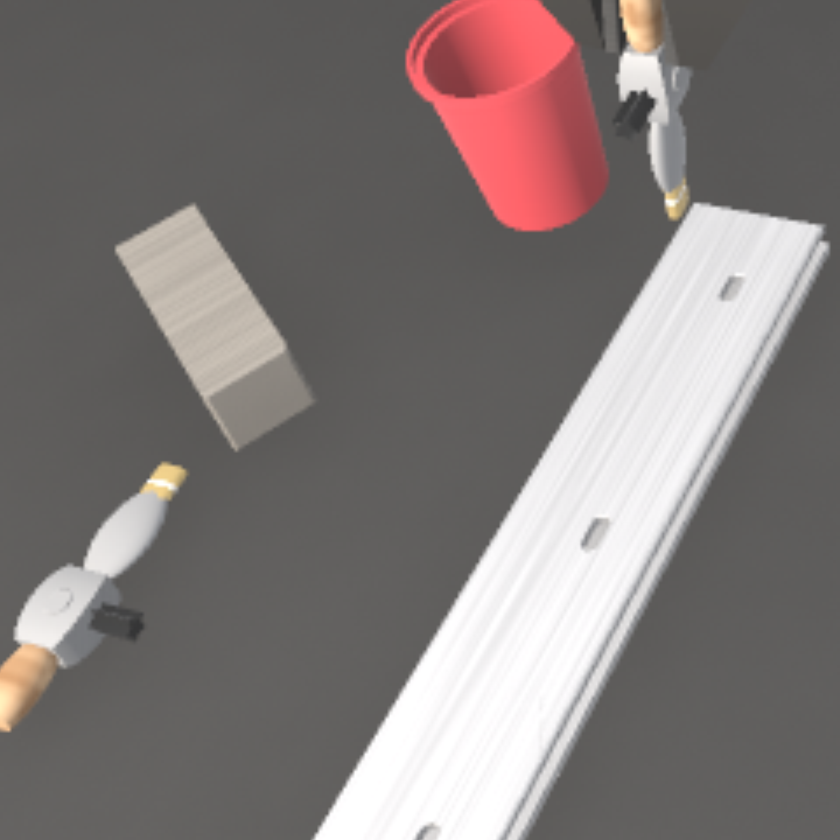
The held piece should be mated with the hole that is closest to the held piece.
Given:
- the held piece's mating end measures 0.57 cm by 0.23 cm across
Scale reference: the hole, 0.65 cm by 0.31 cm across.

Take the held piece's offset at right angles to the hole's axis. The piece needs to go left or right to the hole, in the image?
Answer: Right
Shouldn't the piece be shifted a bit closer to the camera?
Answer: No
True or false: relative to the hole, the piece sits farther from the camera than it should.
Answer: False
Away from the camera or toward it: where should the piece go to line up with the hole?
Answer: Away from it
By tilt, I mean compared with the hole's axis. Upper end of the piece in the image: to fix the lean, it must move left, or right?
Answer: left
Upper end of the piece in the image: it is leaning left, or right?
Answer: right
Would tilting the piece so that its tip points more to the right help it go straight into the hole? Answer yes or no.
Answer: yes
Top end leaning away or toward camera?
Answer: away
